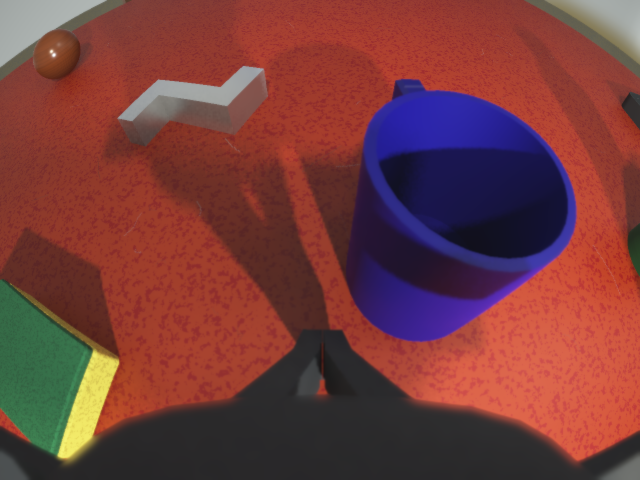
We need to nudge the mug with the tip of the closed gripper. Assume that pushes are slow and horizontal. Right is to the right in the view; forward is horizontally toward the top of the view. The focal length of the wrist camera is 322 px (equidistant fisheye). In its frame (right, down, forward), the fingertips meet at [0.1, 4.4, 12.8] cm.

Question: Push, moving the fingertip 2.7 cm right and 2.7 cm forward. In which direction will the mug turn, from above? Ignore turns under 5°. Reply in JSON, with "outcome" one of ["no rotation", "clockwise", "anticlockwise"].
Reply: {"outcome": "no rotation"}
